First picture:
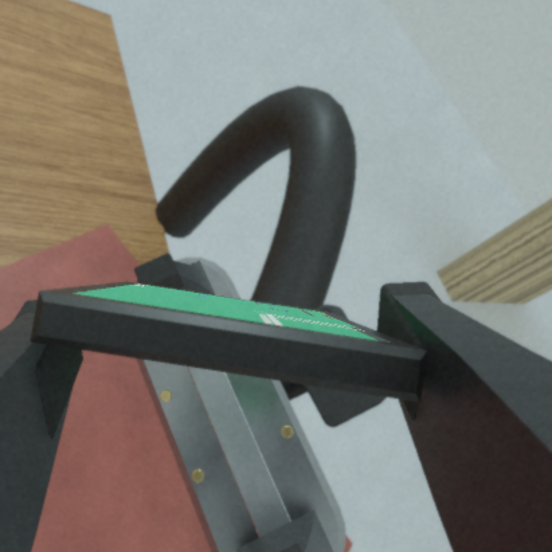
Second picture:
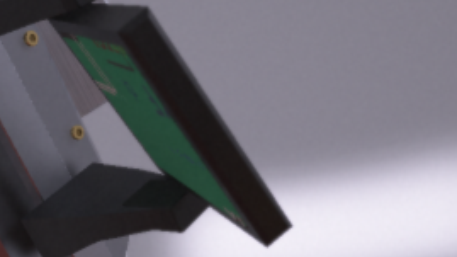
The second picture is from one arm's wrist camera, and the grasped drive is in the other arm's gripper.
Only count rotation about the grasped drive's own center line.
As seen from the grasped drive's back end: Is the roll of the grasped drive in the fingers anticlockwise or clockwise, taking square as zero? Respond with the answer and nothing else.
clockwise
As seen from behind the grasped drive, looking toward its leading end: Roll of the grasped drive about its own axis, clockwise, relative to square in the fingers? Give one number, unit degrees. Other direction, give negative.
11
